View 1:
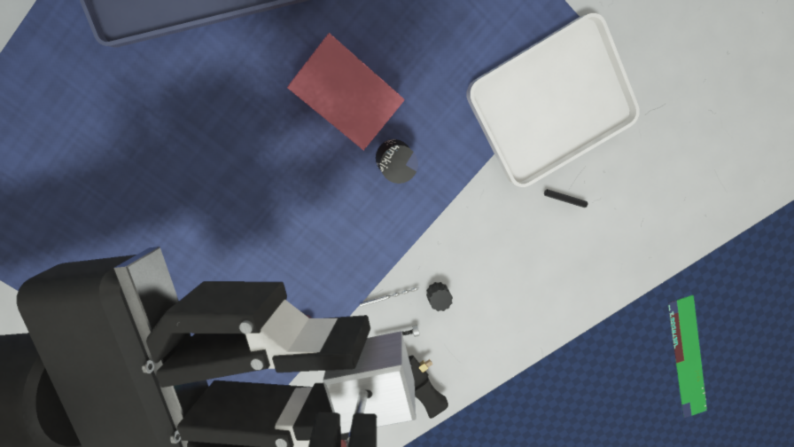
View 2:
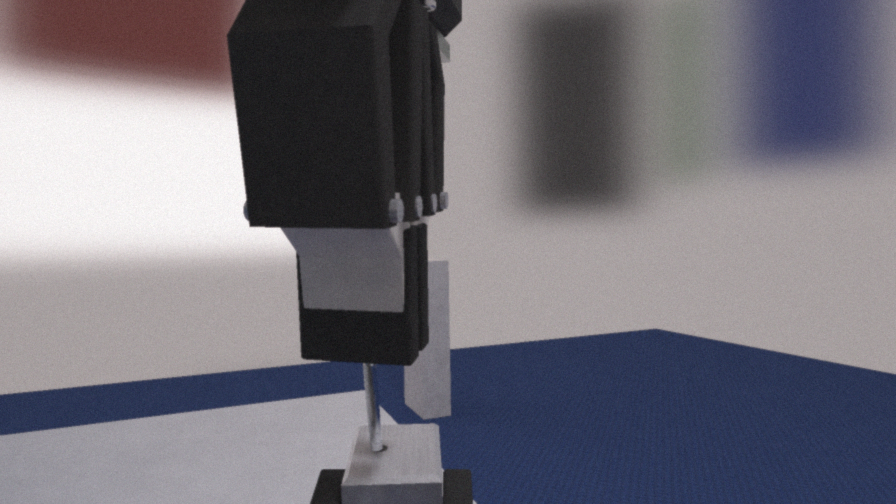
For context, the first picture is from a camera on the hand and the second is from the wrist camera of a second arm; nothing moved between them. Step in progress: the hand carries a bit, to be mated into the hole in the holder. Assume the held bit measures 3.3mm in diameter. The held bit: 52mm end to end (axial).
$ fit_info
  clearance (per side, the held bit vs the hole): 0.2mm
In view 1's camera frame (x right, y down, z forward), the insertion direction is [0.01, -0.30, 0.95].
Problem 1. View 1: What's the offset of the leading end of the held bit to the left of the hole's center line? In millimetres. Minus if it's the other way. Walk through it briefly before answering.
Leading end at [363, 393], hole at [367, 394]
Gap along the axis ≈ 0.4 mm
Pushed straight in, it lands at [363, 392]
Its miss has a component of 3.7 px to the left
Scale that way ≈ 2.87 px/mm
Offset = 3.7 / 2.87 = 1.3 mm
Answer: 1.3
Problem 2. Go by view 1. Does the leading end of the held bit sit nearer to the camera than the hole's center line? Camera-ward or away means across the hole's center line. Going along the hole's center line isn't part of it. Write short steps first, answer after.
View 1: leading end at [363, 393], hole at [367, 394]
View 2: leading end at [376, 448], hole at [380, 448]
Let g be the gap along the axis, d the offset away from view 1's camera, and s the offset to the right in view 1
s ≈ -1.3 mm
In view 1 it looks -0.2 mm out along the axis: 0.61 g + 0.79 d = -0.2
In view 2 it looks 0.0 mm out along the axis: 0.88 g - 0.19 d + 0.43 s = 0.0
Solving: g = 0.5 mm, d = -0.6 mm
Answer: yes
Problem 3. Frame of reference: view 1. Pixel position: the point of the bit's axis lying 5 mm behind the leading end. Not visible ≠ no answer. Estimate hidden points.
[361, 402]
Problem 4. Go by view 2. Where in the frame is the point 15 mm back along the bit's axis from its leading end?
[372, 394]
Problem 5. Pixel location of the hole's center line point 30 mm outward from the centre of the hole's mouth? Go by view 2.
[377, 334]
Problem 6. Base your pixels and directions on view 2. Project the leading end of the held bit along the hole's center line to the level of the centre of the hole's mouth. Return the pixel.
[376, 450]
